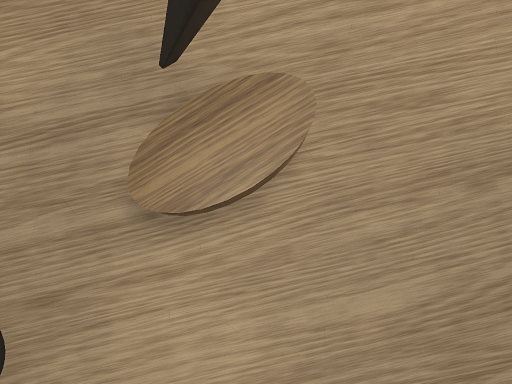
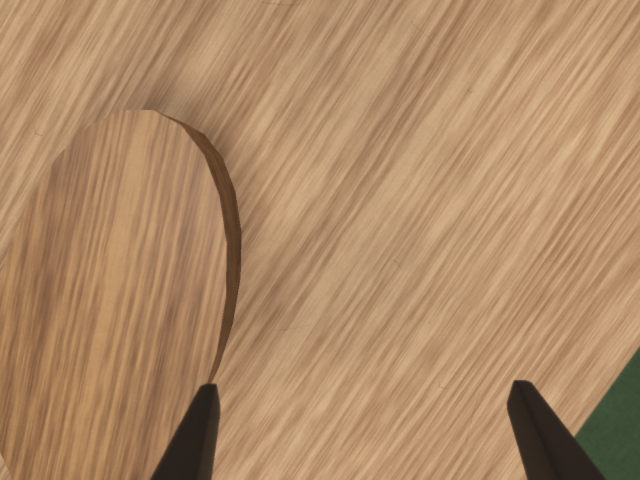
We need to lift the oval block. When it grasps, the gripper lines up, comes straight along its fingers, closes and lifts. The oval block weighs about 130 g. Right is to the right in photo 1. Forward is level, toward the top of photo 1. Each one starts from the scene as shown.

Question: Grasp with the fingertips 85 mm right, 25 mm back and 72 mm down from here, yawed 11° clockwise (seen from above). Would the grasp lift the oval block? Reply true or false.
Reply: true

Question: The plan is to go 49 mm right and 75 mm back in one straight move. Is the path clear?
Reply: Yes.

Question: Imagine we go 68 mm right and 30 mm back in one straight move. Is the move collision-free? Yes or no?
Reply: Yes

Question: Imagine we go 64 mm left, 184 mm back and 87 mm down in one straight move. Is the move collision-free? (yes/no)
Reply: no
